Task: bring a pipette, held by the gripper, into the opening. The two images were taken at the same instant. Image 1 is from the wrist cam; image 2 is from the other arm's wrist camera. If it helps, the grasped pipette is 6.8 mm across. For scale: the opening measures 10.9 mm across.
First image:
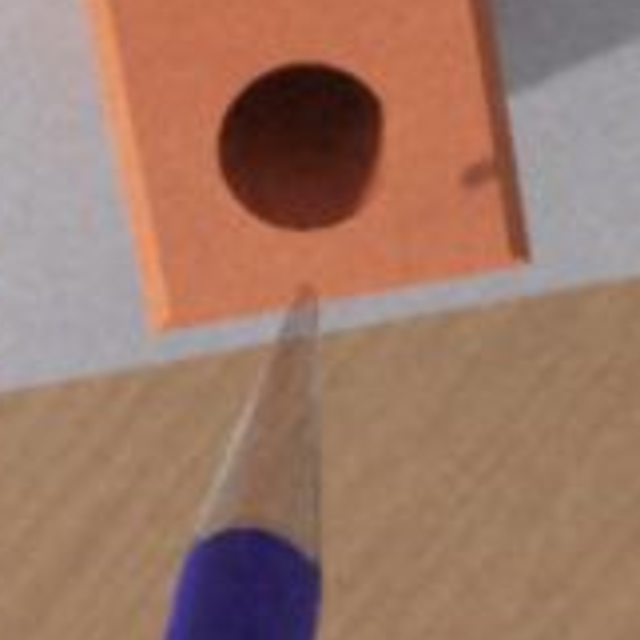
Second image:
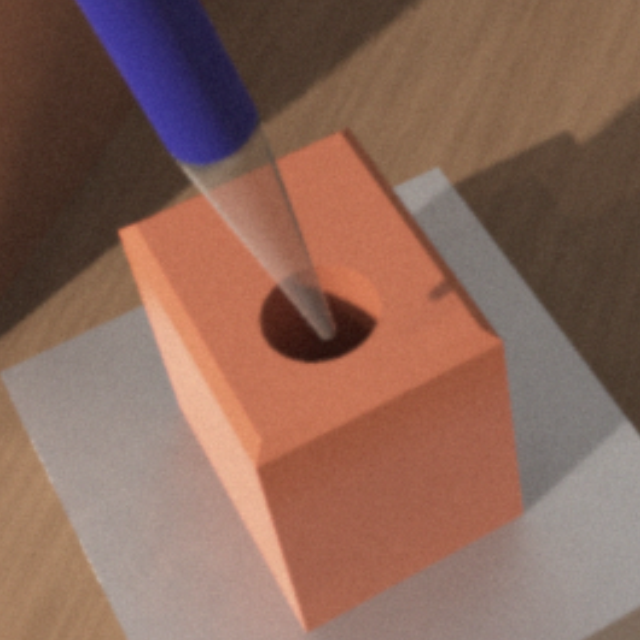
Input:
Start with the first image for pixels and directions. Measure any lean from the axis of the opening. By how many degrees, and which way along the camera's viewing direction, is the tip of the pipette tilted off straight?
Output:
2° toward the camera

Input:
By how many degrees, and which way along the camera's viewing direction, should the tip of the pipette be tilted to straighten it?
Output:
2° away from the camera

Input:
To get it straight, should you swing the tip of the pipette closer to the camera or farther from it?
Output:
farther

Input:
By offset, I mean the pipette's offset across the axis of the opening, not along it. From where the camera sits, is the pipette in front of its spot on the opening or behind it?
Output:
behind

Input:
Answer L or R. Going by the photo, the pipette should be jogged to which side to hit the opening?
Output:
R

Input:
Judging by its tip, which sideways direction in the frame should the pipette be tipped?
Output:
Left
